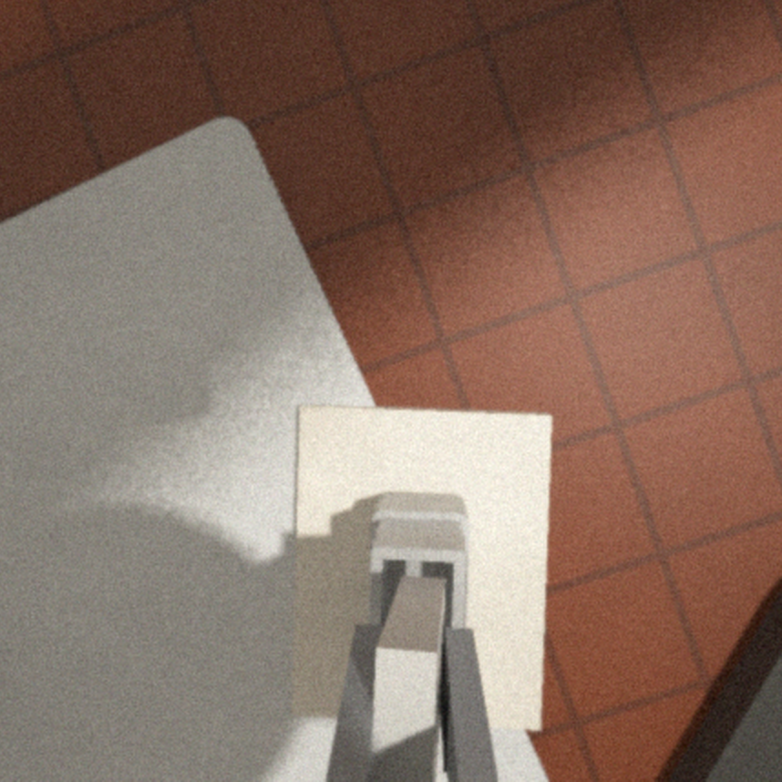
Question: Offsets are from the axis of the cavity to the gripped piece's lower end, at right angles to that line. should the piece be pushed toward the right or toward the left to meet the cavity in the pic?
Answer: toward the left

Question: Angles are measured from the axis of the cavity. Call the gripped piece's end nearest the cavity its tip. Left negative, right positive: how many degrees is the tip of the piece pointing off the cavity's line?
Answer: 4°

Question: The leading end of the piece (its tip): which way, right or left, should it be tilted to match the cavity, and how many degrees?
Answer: Left, 4°

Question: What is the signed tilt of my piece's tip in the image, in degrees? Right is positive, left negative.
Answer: 4°

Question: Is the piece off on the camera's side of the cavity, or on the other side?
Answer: the camera's side

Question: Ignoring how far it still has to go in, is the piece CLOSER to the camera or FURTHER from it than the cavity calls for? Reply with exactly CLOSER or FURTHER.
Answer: CLOSER

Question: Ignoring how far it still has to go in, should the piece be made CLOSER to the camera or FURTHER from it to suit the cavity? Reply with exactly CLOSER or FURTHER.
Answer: FURTHER

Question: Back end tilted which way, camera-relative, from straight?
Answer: Toward the camera.

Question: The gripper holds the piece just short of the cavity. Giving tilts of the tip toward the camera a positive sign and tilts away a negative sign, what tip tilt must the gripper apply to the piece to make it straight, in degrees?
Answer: +7°
